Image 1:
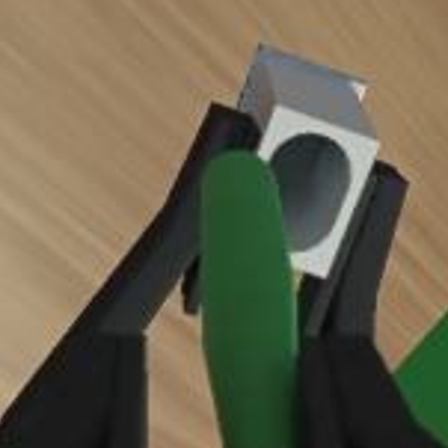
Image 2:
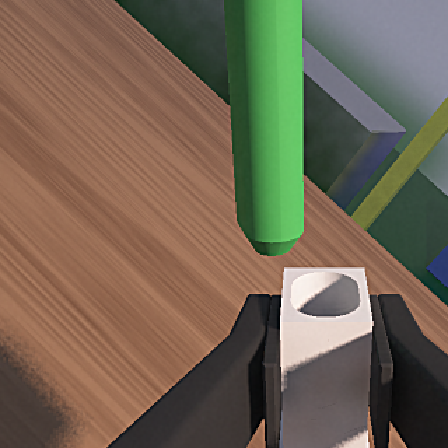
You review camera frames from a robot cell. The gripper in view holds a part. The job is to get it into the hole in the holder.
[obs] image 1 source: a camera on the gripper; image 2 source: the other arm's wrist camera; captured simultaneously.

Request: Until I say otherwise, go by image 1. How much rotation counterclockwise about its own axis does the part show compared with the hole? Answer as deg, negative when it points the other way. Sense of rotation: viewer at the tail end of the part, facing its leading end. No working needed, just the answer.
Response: 17

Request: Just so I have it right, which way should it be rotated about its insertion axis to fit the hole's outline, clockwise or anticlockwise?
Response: Clockwise

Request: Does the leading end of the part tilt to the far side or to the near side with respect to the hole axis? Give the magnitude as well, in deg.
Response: 0°

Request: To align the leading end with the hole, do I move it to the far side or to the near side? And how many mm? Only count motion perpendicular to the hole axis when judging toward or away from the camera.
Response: far side, 4.0 mm

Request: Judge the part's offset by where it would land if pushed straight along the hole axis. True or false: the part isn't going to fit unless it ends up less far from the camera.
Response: False
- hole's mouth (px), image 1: (301, 193)
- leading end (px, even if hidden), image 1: (237, 199)
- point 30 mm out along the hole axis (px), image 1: (316, 256)
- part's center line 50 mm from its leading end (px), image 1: (249, 324)
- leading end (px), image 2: (270, 245)
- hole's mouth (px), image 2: (325, 293)
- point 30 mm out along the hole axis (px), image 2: (327, 137)
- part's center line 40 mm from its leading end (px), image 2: (262, 5)
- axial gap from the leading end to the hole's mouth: 10.7 mm
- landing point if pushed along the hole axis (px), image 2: (271, 296)
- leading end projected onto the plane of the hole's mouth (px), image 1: (235, 179)
